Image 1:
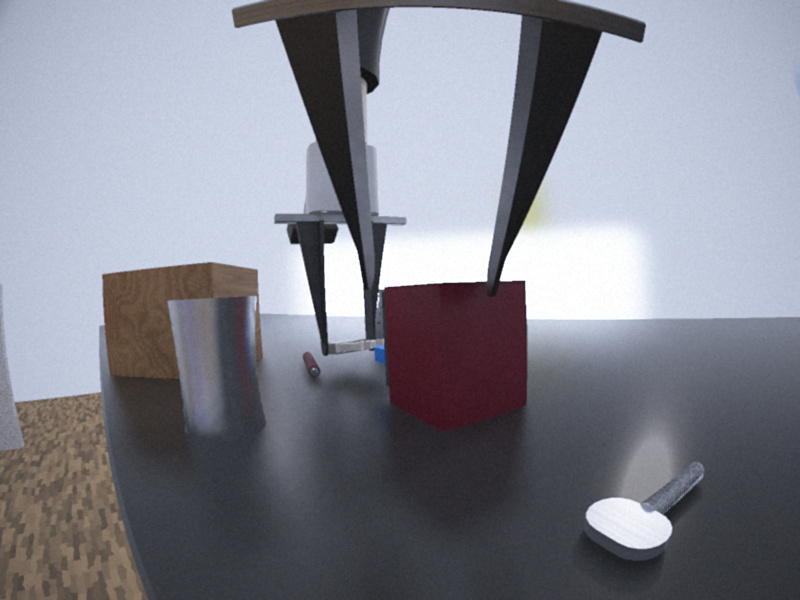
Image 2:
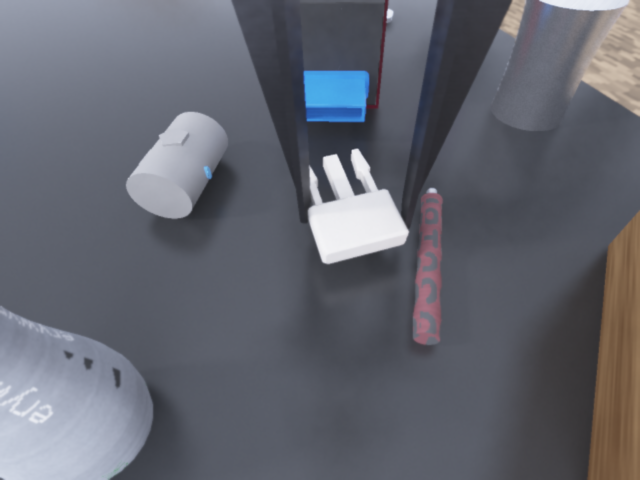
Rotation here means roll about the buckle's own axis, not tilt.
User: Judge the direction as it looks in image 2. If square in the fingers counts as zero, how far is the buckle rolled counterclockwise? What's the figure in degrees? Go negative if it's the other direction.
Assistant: -2

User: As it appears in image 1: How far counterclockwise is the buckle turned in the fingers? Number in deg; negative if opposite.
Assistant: 2

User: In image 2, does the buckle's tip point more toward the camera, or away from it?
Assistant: Away
